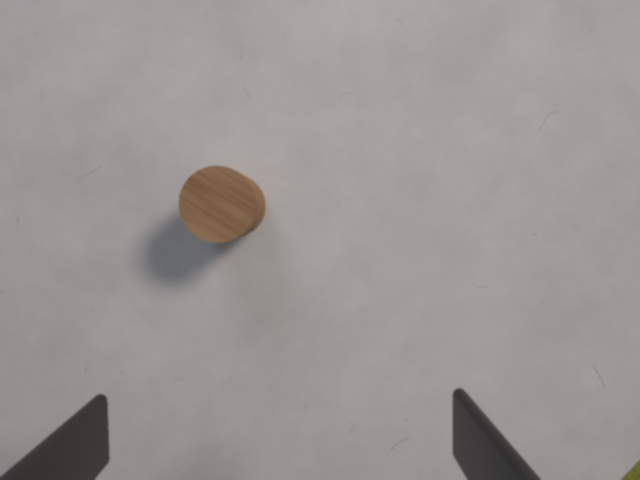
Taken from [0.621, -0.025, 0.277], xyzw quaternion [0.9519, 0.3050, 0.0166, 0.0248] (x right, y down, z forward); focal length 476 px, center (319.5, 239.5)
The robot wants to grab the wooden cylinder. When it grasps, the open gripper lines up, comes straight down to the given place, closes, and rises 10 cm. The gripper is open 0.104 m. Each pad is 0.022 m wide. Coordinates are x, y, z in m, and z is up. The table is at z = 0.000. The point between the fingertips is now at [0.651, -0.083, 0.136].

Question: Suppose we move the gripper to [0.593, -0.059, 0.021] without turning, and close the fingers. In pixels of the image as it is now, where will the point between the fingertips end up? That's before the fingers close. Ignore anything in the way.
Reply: [232, 234]

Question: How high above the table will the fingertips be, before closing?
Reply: 0.021 m

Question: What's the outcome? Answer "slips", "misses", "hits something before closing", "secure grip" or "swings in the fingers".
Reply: secure grip
